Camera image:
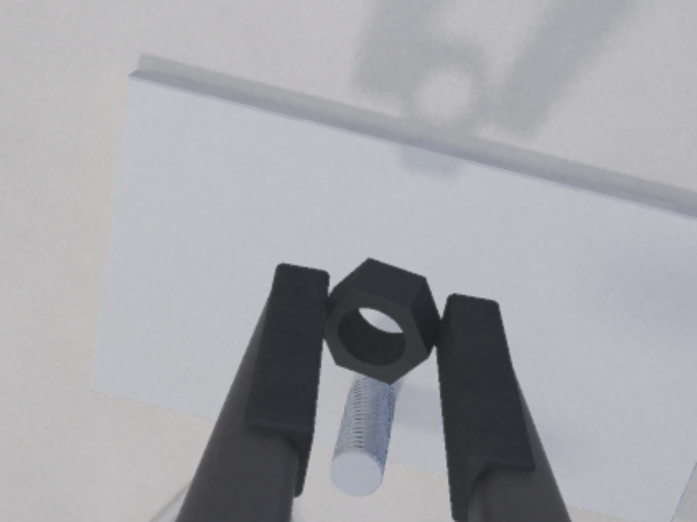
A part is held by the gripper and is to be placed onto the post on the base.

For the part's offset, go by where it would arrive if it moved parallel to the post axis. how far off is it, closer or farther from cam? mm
closer, 37 mm

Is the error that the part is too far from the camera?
No

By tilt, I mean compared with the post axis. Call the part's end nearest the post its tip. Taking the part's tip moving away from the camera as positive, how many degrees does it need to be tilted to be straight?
14.9°

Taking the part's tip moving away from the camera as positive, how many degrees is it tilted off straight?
-14.9°

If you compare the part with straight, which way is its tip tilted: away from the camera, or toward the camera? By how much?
Toward the camera, 14.9 degrees

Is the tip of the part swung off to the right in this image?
Yes.

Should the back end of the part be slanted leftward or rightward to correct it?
It should be slanted rightward.
